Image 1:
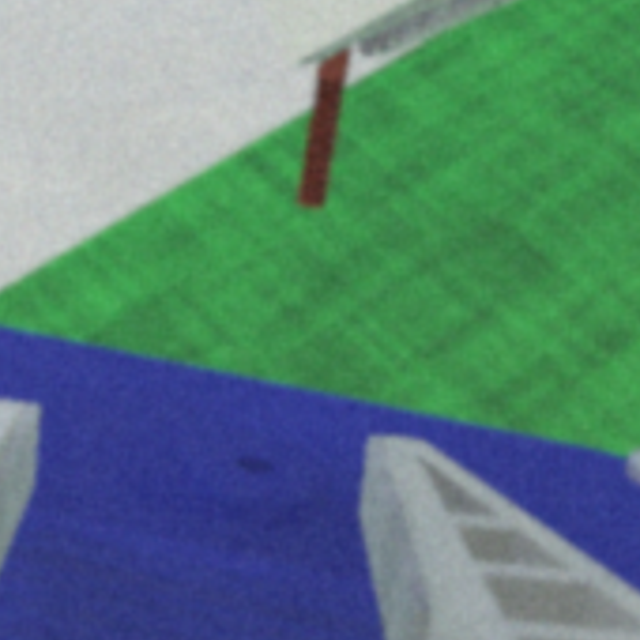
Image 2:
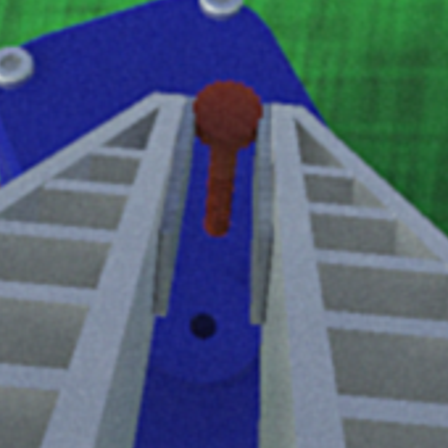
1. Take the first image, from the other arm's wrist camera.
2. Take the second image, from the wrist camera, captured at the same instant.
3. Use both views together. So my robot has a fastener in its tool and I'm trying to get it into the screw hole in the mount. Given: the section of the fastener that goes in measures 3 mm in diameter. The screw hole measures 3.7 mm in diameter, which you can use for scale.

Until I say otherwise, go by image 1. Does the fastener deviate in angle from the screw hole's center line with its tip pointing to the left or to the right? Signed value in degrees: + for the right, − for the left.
0
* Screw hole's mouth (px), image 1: (254, 463)
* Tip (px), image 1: (310, 203)
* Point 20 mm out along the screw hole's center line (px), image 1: (284, 277)
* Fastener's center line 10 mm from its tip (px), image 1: (327, 101)
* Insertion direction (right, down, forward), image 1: [-0.14, 0.93, 0.34]
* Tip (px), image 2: (217, 226)
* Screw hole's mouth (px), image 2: (203, 325)
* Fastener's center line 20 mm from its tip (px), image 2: (226, 127)
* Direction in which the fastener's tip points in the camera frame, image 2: [-0.06, 0.63, 0.78]
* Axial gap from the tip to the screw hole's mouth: 27.8 mm
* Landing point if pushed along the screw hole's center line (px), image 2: (207, 334)
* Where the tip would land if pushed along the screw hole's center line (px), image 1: (267, 466)
